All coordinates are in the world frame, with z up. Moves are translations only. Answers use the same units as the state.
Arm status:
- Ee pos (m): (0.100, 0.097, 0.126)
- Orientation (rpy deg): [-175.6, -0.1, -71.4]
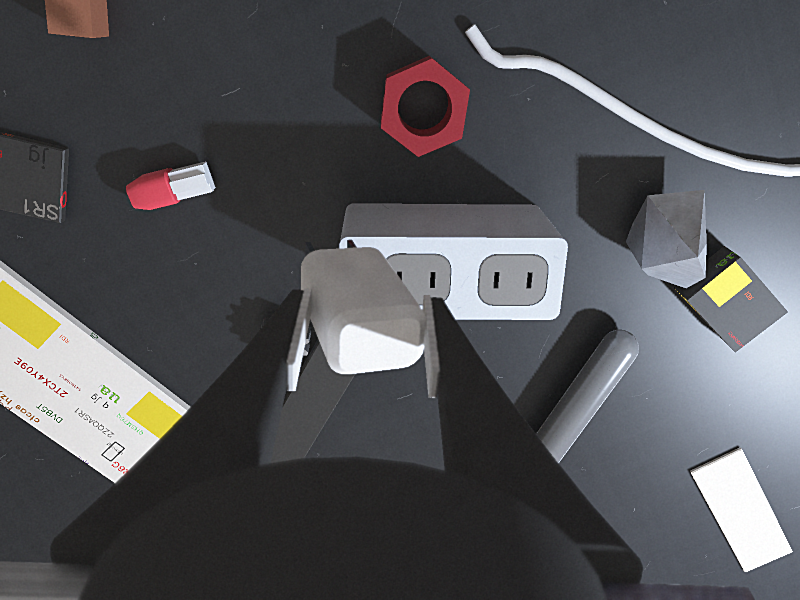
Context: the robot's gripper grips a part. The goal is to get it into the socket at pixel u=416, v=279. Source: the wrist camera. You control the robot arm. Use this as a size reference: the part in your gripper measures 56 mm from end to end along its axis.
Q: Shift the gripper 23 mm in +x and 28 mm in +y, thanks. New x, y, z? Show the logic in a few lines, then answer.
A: Now at (0.100, 0.097, 0.126)
Move by (0.023, 0.028, 0.000)
x: 0.100 + 0.023 = 0.123
y: 0.097 + 0.028 = 0.125
z: 0.126 + 0.000 = 0.126
=> (0.123, 0.125, 0.126)
